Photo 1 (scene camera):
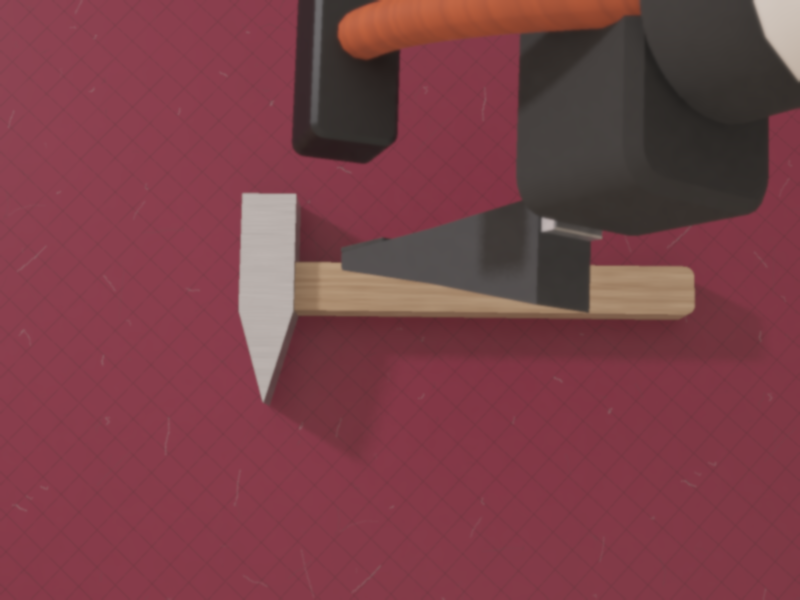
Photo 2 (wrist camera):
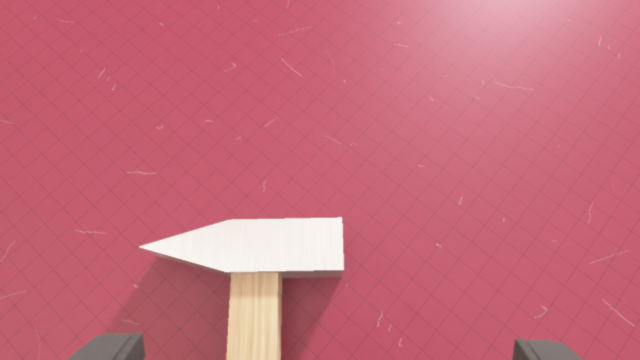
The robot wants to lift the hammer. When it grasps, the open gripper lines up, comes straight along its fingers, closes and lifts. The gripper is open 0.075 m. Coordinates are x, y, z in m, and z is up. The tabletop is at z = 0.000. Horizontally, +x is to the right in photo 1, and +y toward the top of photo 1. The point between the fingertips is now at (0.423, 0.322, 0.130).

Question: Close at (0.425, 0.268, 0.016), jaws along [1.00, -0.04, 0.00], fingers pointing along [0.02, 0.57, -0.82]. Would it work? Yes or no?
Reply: No
